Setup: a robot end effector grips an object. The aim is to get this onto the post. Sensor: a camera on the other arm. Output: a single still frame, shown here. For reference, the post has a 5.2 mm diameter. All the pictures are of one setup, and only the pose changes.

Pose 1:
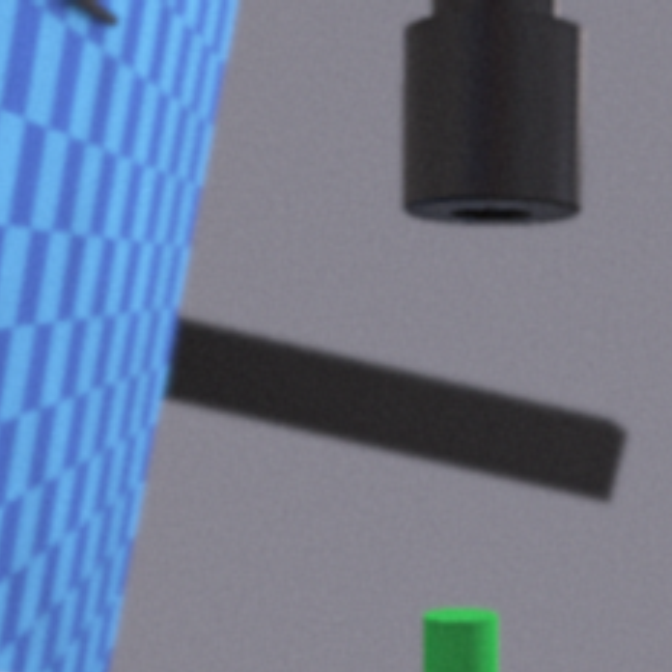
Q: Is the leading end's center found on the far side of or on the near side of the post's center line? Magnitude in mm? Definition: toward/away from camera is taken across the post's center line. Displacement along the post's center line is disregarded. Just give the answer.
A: 2 mm to the far side
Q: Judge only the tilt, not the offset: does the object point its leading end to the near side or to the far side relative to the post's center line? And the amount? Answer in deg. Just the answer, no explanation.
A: 6° to the near side
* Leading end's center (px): [491, 214]
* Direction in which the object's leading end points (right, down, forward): [-0.01, 0.99, 0.13]

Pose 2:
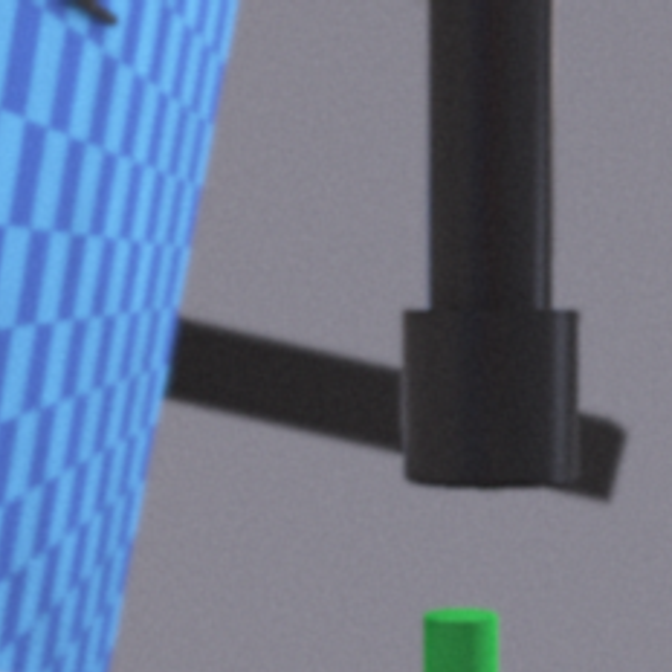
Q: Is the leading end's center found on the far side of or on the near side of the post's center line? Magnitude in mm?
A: 2 mm to the far side
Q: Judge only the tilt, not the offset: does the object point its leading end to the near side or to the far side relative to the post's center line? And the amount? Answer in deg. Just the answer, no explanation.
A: 0°
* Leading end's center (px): [490, 481]
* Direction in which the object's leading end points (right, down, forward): [0.00, 0.97, 0.23]

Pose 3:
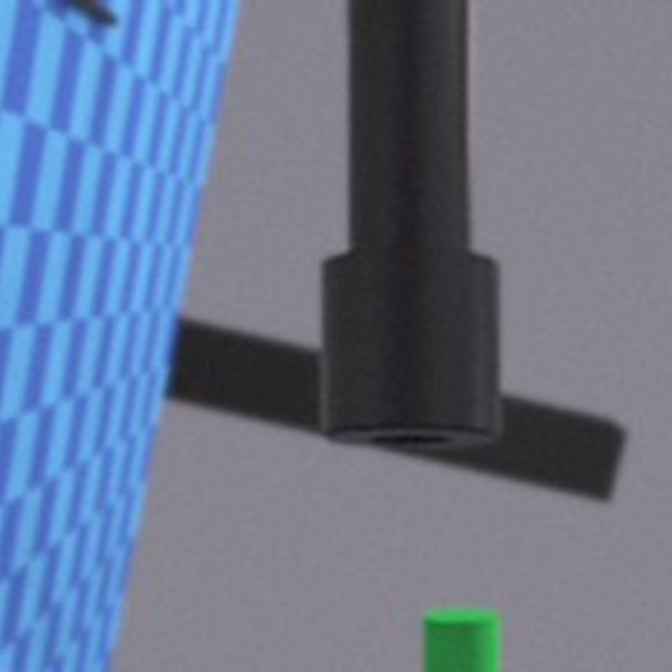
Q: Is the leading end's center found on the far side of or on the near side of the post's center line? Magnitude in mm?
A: 0 mm
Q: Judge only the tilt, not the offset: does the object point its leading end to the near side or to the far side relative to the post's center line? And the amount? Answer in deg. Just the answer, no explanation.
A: 11° to the near side
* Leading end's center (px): [411, 439]
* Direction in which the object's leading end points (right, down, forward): [0.00, 1.00, 0.04]

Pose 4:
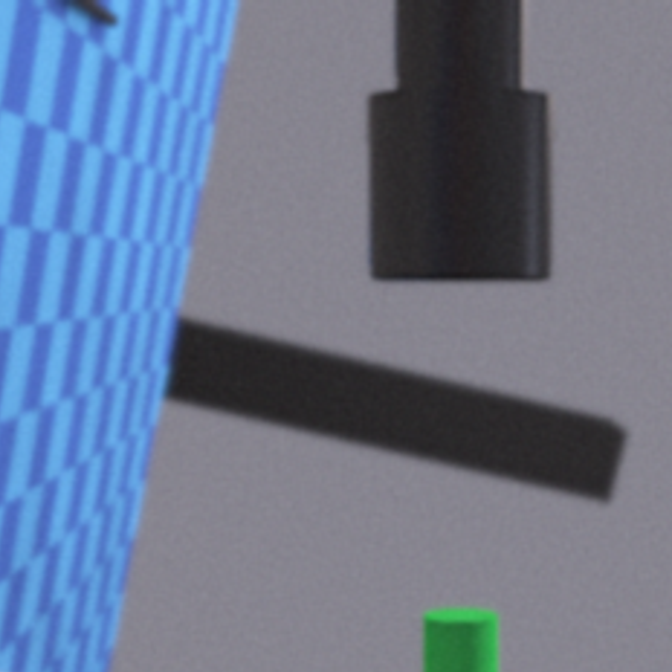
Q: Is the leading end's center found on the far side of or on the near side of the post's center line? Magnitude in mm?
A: 0 mm
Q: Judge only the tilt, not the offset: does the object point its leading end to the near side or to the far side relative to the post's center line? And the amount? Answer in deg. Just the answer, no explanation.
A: 0°
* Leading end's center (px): [460, 281]
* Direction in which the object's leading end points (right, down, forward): [0.00, 0.97, 0.23]

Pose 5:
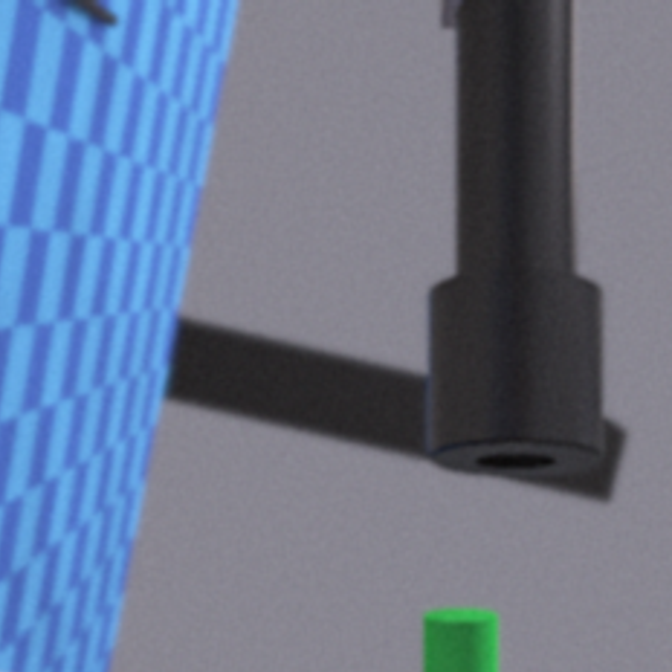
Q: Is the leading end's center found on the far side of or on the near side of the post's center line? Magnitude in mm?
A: 1 mm to the far side
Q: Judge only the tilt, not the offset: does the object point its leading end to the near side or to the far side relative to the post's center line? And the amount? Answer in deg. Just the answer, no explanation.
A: 17° to the near side
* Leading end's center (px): [515, 461]
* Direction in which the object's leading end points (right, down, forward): [0.00, 1.00, -0.07]

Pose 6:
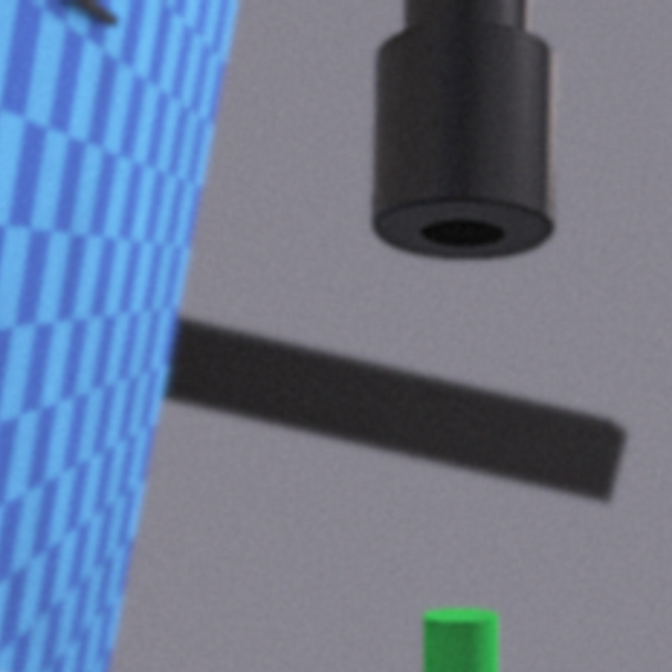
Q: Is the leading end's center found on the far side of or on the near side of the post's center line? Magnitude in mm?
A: 0 mm
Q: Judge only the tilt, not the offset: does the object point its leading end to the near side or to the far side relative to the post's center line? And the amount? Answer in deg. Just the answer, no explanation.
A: 17° to the near side
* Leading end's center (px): [463, 233]
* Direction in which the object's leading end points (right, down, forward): [-0.02, 1.00, -0.06]

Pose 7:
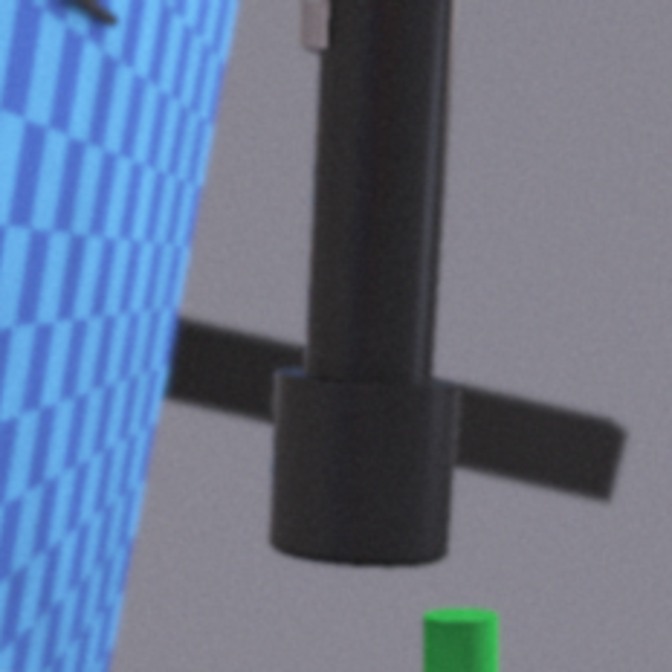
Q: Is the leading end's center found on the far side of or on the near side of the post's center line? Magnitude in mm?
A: 2 mm to the near side
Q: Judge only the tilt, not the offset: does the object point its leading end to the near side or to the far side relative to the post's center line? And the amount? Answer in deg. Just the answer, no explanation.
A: 1° to the far side
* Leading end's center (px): [358, 552]
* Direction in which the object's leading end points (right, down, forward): [-0.07, 0.97, 0.25]

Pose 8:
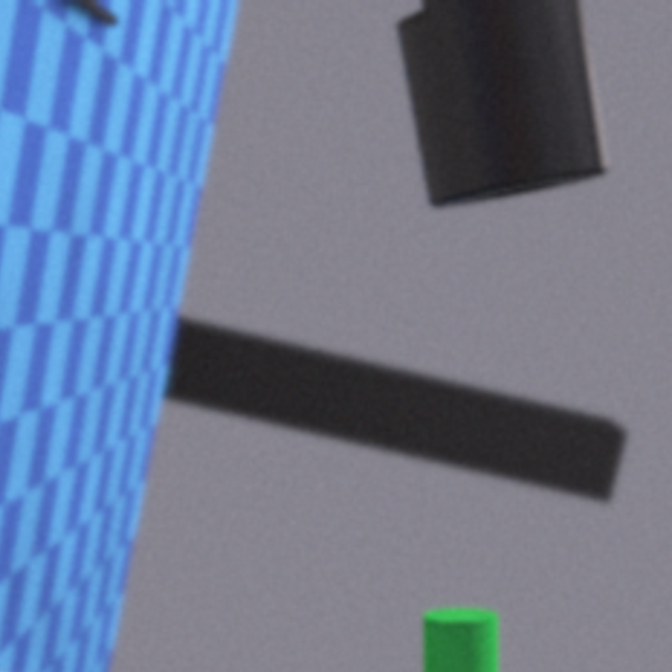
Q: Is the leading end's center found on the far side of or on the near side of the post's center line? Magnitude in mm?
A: 1 mm to the far side
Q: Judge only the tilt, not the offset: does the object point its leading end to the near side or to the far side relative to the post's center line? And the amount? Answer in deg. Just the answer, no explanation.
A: 0°
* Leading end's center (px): [519, 191]
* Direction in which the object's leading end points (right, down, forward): [0.18, 0.96, 0.22]
